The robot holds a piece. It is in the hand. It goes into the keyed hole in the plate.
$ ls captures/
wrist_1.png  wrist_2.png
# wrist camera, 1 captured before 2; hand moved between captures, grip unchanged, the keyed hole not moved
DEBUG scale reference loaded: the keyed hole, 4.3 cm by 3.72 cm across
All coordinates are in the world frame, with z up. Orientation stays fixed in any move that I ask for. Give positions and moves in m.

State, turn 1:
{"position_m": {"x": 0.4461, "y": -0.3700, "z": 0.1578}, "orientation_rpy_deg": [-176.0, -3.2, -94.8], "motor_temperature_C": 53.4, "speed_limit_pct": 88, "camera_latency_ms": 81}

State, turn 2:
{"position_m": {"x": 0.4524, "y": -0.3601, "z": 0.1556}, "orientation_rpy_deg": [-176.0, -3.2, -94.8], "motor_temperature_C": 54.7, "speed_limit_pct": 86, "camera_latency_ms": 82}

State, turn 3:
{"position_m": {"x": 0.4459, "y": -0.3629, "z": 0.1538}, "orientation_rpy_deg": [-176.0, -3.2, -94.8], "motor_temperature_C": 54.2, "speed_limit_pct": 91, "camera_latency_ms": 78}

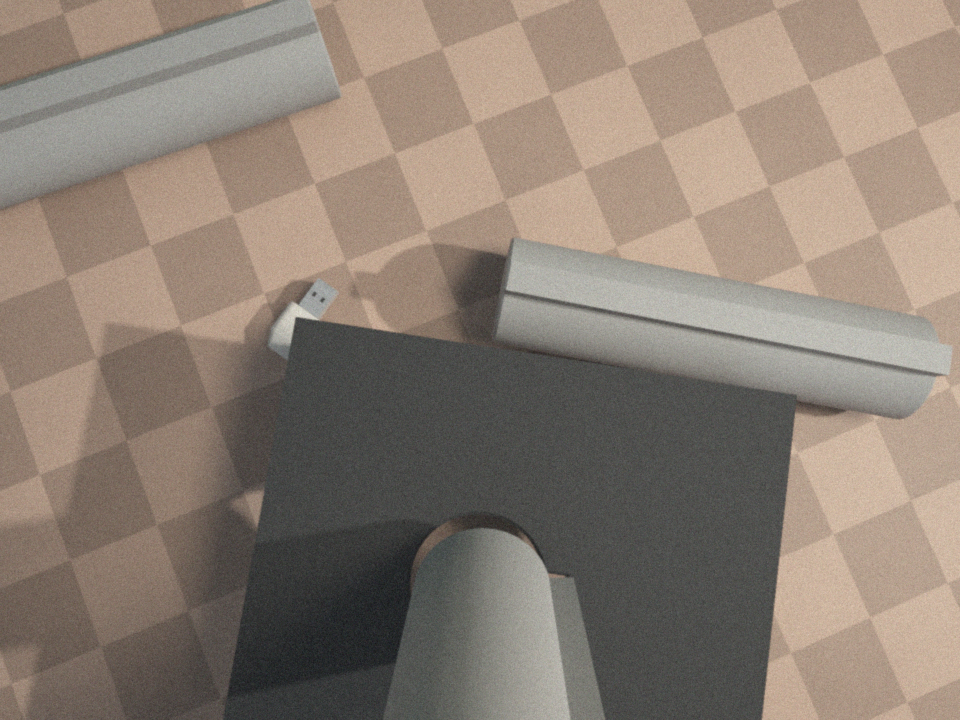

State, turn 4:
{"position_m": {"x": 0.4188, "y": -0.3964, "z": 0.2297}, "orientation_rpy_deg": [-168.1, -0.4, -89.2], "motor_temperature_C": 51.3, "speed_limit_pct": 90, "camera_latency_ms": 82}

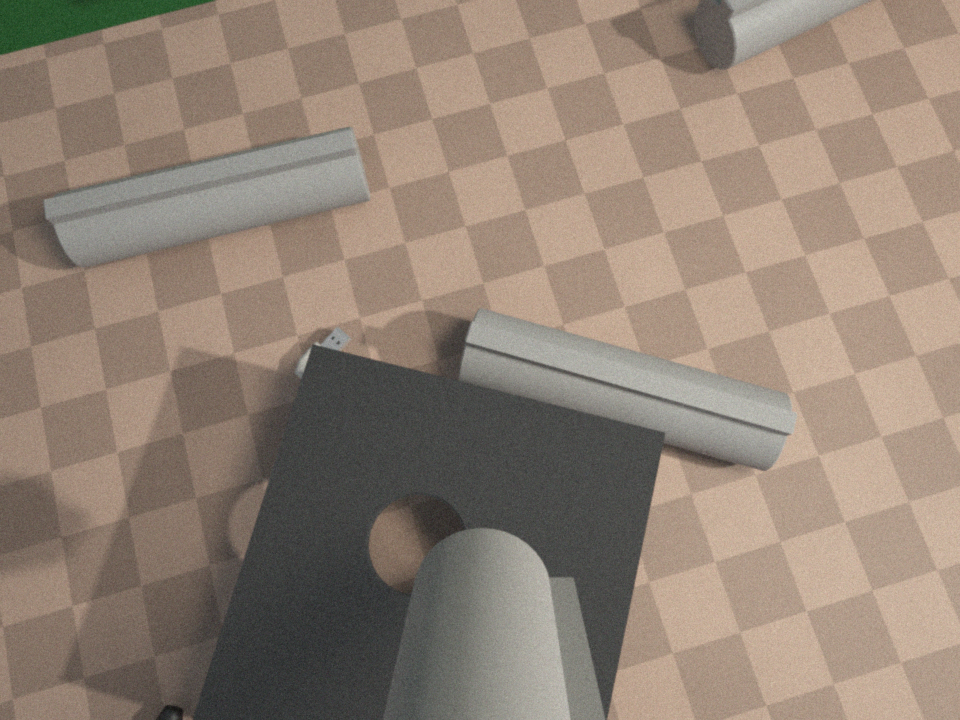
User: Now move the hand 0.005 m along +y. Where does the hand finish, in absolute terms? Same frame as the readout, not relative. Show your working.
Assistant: Now at {"x": 0.4188, "y": -0.3964, "z": 0.2297}
Move by {"x": 0.0000, "y": 0.0050, "z": 0.0000}
x: 0.4188 + 0.0000 = 0.4188
y: -0.3964 + 0.0050 = -0.3914
z: 0.2297 + 0.0000 = 0.2297
Answer: {"x": 0.4188, "y": -0.3914, "z": 0.2297}
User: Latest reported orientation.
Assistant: [-168.1, -0.4, -89.2]
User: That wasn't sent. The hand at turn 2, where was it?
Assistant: {"x": 0.4524, "y": -0.3601, "z": 0.1556}
